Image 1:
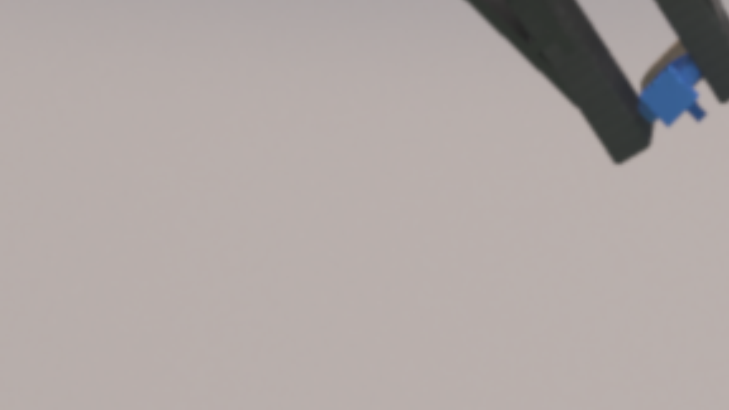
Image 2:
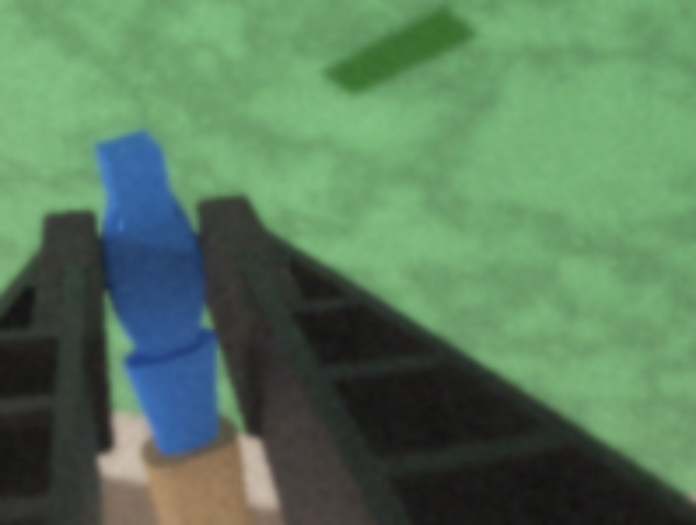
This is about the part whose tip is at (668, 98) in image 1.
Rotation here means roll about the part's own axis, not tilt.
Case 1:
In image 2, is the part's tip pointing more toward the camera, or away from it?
Toward
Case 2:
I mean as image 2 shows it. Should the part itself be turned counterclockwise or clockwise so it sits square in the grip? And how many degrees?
Clockwise, 13°
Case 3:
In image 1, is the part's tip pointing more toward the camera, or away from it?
Toward
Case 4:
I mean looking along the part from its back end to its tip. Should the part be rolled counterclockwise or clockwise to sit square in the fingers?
Counterclockwise
